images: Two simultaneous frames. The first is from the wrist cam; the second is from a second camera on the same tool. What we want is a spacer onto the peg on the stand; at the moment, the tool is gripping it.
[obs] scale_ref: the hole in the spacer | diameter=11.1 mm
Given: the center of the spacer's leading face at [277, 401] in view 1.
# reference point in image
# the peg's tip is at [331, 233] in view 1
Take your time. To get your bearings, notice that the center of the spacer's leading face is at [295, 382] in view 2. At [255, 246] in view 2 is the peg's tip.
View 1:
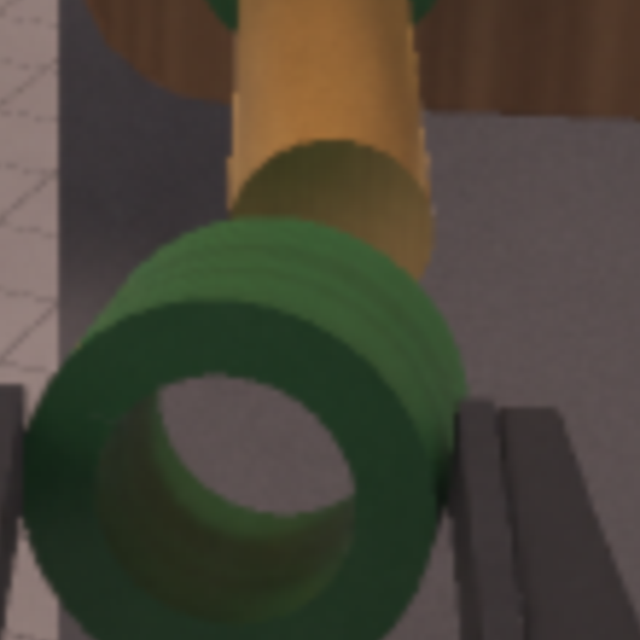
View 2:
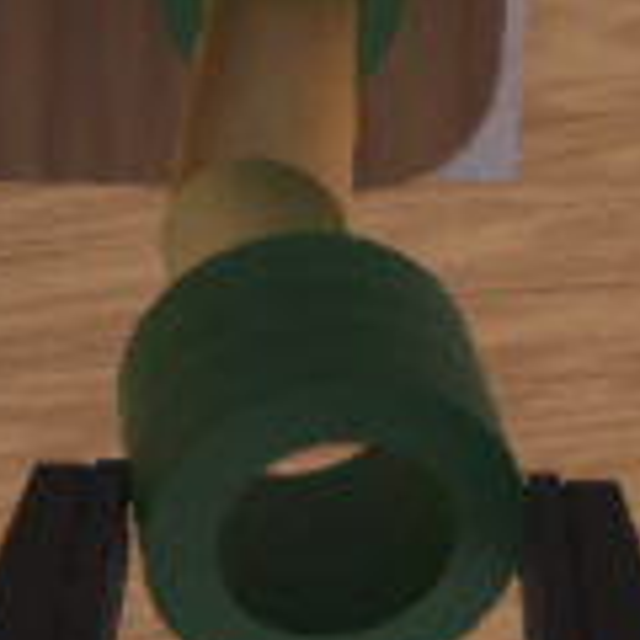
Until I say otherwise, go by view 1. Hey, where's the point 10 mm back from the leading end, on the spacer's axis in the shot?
[237, 478]
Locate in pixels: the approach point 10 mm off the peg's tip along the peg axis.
[333, 320]
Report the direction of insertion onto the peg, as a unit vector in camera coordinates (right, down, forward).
[0.04, -0.51, 0.86]
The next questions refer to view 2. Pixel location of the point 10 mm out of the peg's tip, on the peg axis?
[247, 322]
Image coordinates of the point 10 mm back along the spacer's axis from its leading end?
[326, 505]
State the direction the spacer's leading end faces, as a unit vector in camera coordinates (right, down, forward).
[-0.14, -0.63, 0.77]
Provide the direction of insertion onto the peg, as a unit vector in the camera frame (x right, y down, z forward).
[0.04, -0.51, 0.86]
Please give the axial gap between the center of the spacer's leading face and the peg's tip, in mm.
17.7 mm
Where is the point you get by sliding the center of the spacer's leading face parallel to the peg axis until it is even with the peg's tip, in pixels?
[304, 241]
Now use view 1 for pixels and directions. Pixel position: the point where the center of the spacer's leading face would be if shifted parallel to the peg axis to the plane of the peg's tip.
[279, 238]
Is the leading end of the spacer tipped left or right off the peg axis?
Right
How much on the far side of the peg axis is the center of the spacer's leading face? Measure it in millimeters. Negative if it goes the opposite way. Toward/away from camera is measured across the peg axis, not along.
0.3
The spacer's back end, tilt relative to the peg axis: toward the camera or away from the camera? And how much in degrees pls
Toward, 9°
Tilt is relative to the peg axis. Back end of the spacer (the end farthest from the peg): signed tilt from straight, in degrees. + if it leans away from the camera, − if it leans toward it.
-9°
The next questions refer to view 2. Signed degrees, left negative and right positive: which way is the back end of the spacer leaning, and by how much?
+10°
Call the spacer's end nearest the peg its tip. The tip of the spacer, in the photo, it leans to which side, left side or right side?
left
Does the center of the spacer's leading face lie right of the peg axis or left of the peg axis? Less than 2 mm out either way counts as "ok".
Right
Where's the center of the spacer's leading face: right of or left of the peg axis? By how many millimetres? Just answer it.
Right, 2.6 mm
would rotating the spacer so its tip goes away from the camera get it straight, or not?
yes
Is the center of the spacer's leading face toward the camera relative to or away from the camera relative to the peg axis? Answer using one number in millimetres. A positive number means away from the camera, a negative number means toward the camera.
-0.5
